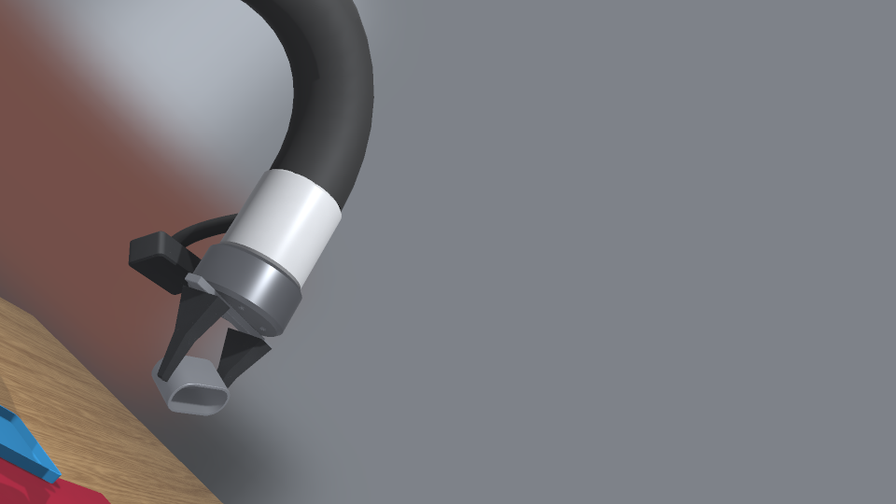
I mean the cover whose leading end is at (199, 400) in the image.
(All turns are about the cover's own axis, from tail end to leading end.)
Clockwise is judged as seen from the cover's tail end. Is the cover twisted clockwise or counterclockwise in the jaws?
Clockwise

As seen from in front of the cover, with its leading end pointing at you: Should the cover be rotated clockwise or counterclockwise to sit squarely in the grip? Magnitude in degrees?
Clockwise, 24°

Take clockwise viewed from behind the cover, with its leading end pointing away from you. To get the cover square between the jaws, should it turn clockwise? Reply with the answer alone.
No
